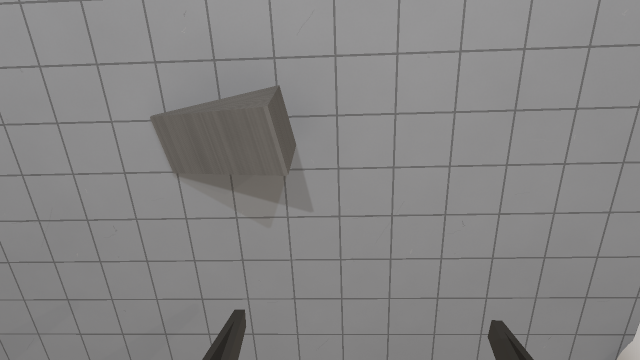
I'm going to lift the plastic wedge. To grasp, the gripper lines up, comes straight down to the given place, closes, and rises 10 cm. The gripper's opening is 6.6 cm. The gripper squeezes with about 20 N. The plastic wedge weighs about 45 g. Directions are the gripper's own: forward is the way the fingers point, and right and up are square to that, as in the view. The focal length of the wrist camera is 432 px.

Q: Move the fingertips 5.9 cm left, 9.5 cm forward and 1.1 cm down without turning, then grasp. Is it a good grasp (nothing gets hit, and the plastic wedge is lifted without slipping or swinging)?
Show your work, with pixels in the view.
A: Open fingertips: (166, 190) and (301, 195)
Their height above the table: 3.2 cm
Way in: clear.
Between the pads: nothing. They close 0.7 cm to the side of it.
Answer: No
